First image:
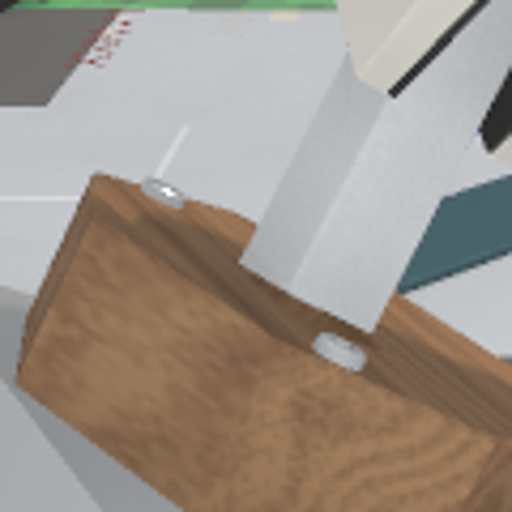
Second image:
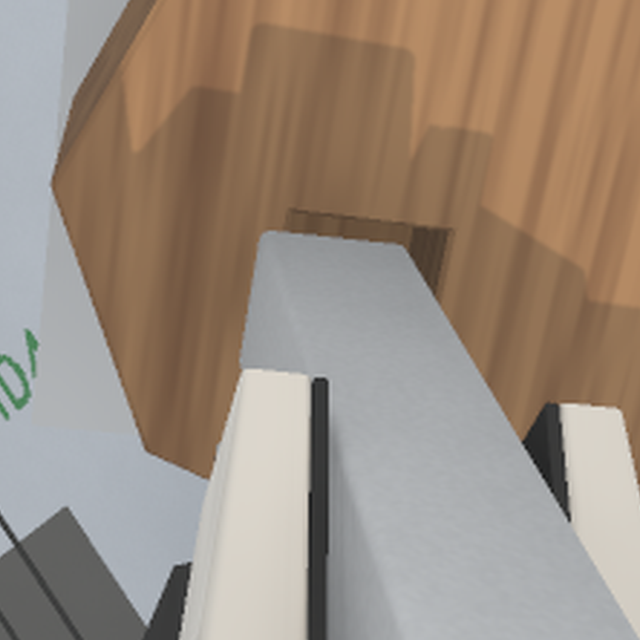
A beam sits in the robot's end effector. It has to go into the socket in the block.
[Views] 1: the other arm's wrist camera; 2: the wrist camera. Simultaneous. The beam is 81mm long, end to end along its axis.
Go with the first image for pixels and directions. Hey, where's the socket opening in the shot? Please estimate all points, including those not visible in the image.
[317, 312]

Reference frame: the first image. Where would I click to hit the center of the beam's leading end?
[305, 298]

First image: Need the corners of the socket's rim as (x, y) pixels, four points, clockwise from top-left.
[245, 272], [335, 306], [388, 352], [297, 319]

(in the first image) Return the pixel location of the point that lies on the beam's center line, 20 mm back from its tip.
[372, 168]

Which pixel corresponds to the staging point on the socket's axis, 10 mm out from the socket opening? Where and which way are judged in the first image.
[349, 249]

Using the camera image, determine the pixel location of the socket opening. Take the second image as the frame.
[358, 294]

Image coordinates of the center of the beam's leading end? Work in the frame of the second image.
[323, 307]

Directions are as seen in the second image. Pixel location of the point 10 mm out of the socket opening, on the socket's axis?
[366, 343]

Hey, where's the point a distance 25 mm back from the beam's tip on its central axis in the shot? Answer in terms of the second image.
[368, 418]

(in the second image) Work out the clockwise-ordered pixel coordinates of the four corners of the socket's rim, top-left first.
[292, 214], [449, 233], [421, 370], [269, 354]

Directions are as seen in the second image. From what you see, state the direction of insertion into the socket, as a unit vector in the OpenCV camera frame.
[-0.10, -0.44, 0.89]

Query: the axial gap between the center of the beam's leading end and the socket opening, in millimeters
1.5 mm

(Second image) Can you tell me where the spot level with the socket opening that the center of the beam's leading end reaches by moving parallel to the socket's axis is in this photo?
[322, 300]

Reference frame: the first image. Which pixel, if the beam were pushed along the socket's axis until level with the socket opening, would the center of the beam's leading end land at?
[300, 308]

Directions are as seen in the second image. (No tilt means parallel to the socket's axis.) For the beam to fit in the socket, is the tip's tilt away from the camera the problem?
Yes

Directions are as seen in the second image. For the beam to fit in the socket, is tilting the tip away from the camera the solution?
No

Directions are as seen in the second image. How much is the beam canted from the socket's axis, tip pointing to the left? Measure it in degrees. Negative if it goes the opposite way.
7

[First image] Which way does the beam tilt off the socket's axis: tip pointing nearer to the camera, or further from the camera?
Nearer

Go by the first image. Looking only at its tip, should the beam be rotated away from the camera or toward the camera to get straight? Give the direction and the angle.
Away from the camera, 8°
